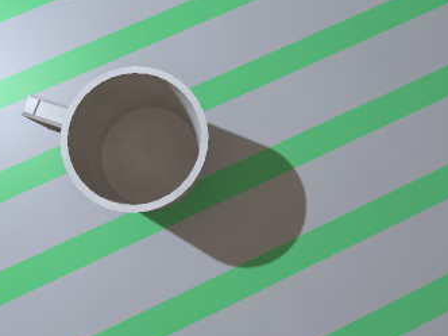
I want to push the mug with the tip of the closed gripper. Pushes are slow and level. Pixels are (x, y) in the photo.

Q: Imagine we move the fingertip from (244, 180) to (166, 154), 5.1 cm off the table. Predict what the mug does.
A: It slides along with almost no turn.
